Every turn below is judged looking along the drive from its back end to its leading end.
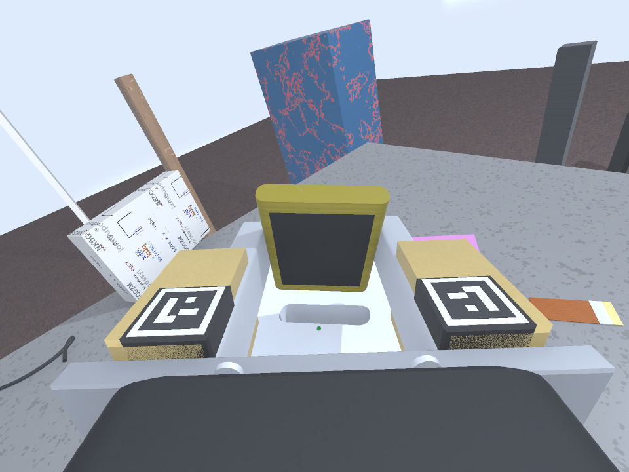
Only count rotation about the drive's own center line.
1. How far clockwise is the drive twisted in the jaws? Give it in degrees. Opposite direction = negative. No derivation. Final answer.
3
